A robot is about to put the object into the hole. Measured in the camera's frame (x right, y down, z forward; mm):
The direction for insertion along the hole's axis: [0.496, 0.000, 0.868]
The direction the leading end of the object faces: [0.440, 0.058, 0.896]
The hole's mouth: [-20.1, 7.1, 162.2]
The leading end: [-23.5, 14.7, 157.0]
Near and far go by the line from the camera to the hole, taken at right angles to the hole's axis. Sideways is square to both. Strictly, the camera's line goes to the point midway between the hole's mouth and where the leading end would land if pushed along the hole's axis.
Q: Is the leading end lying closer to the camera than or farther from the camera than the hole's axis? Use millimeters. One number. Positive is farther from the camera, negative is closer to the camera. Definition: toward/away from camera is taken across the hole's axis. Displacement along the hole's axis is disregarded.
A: 1

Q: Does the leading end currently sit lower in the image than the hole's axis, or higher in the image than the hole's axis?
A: Lower

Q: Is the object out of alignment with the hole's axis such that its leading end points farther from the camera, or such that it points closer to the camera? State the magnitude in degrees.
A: Farther, 3.9°

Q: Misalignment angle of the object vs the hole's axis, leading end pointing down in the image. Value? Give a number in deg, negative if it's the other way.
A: 2.9
